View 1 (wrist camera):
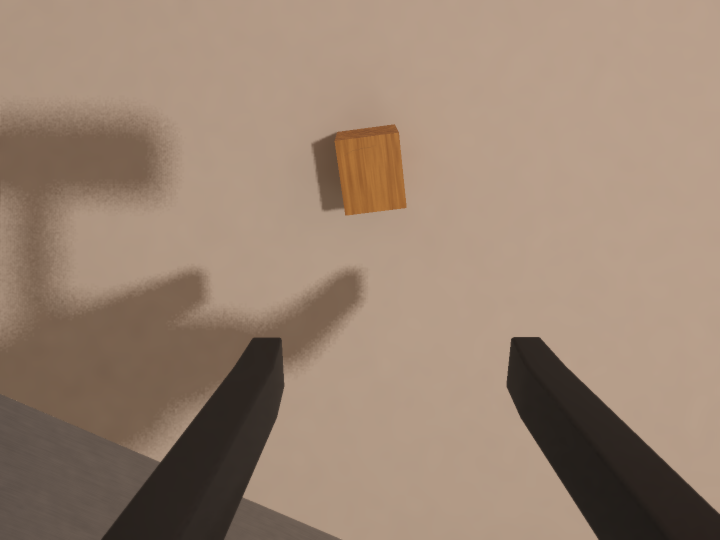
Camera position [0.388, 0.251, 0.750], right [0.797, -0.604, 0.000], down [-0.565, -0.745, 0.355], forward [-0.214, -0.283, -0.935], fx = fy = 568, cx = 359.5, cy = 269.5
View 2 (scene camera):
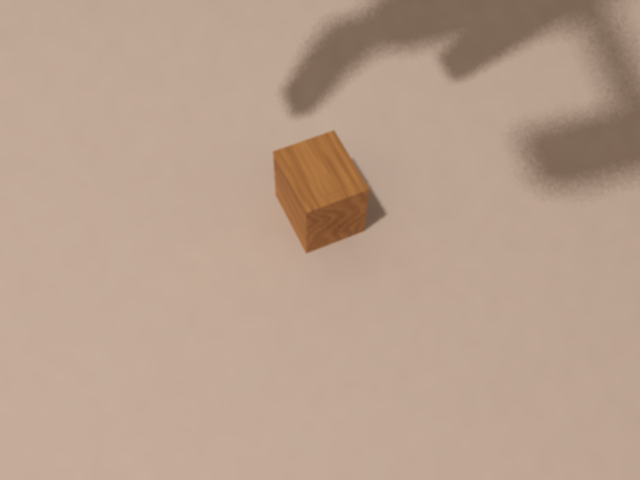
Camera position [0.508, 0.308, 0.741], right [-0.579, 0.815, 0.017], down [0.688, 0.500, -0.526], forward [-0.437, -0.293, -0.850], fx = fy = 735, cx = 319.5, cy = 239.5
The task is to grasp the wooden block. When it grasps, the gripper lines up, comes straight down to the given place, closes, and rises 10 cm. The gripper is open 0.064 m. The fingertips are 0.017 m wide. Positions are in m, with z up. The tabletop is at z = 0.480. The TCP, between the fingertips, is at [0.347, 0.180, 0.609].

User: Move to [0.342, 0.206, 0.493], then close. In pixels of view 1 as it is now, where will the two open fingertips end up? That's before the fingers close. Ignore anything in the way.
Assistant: [270, 203] and [408, 203]

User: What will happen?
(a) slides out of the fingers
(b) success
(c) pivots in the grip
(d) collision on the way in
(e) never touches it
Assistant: b

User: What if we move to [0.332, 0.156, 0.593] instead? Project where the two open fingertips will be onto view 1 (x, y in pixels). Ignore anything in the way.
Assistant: [301, 412] and [496, 412]

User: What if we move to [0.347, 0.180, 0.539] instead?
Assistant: [305, 274] and [465, 274]

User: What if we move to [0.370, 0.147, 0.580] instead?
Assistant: [409, 350] and [597, 350]

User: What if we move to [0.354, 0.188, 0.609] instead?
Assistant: [281, 328] and [512, 328]
